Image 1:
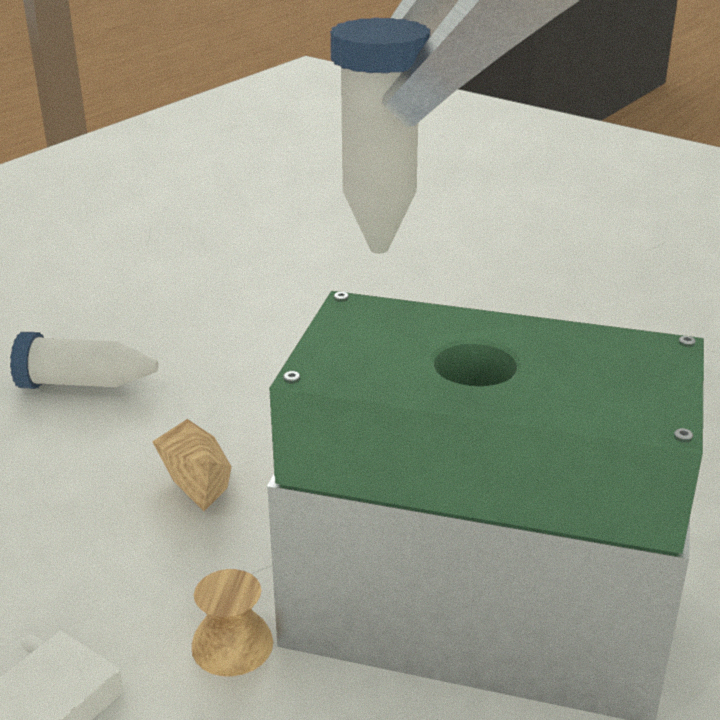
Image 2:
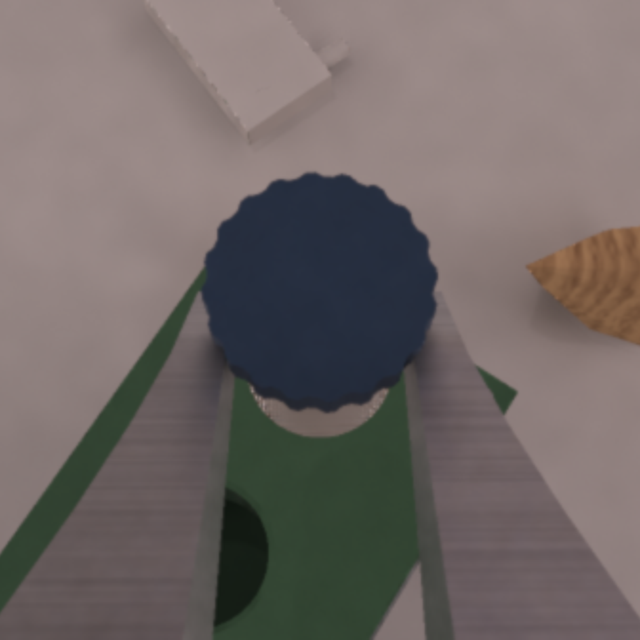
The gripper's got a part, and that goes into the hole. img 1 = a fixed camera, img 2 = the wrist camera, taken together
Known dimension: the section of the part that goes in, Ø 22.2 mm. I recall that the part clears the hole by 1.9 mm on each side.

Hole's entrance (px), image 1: (475,361)
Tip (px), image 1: (379,249)
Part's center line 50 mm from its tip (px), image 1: (380,91)
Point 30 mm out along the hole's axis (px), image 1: (480,276)
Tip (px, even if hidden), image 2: (319,387)
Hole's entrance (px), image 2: (197,554)
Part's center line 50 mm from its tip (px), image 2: (320,317)
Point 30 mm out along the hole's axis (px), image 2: (180,543)
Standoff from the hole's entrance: 32.3 mm
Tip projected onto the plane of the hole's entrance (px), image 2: (319,418)
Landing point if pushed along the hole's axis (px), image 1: (378,339)

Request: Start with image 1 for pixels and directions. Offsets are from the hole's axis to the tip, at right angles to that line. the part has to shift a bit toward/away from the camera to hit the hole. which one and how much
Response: toward, 11.7 mm

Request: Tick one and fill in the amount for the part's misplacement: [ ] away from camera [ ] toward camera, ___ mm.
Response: Away from camera, 11.7 mm

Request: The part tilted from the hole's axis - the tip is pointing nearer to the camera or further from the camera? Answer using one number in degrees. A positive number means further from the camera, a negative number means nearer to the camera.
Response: 0.0

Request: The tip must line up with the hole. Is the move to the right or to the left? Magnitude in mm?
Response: Right, 31.1 mm

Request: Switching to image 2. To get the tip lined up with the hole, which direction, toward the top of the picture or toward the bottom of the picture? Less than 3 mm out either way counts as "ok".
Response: Down

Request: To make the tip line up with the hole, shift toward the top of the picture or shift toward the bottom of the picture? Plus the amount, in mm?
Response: Down, 24.8 mm
